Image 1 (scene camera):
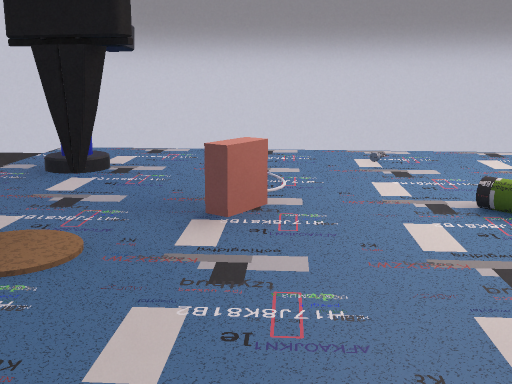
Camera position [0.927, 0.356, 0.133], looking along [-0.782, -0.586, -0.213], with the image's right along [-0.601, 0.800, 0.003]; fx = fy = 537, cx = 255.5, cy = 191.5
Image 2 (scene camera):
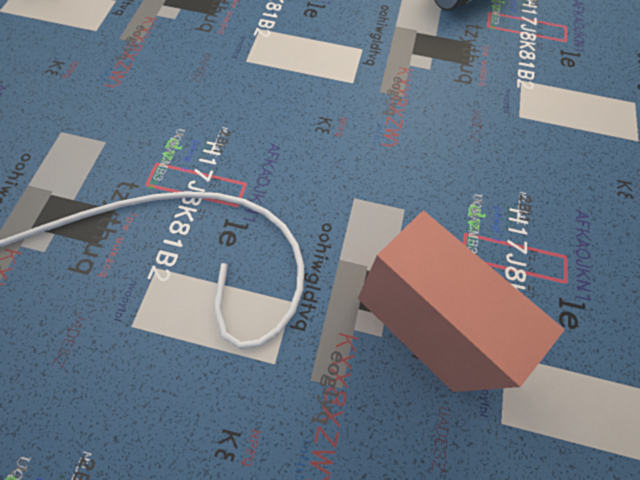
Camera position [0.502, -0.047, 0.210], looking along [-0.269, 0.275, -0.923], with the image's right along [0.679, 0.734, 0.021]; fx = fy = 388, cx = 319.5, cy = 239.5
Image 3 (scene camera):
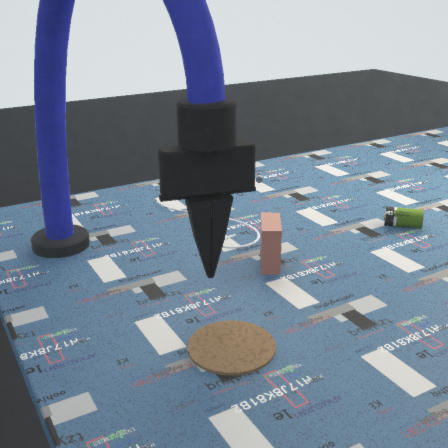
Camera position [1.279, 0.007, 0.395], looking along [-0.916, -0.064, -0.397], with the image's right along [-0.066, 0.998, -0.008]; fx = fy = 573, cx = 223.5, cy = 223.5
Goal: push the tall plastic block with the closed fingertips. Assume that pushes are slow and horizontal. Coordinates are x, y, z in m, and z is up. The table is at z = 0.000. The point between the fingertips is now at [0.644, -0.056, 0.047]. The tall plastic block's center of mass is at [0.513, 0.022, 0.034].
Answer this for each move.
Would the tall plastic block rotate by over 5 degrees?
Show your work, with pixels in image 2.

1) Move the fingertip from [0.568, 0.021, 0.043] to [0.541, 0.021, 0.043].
Center of mass: [439, 310]
Path: [548, 407] to [496, 356]
The line of the push goes through the center of mass.
That leaves almost no lever to turn it.
Answer: No
